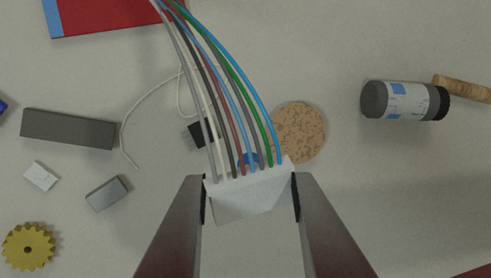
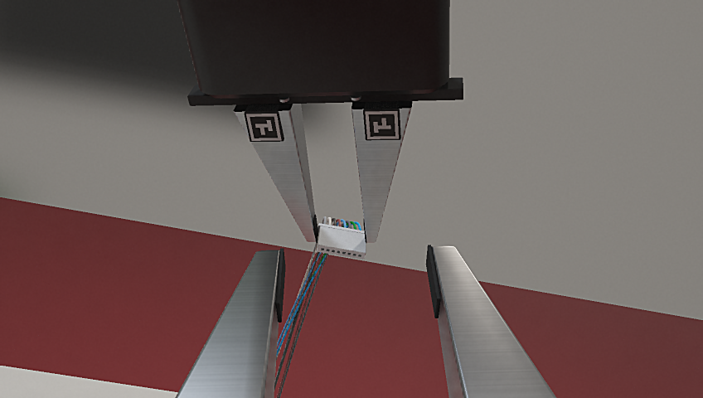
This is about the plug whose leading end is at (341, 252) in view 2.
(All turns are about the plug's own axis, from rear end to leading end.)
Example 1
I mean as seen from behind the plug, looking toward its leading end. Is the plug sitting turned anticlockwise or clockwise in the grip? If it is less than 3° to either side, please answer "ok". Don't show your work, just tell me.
Anticlockwise
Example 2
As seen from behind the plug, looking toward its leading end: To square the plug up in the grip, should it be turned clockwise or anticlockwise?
Clockwise
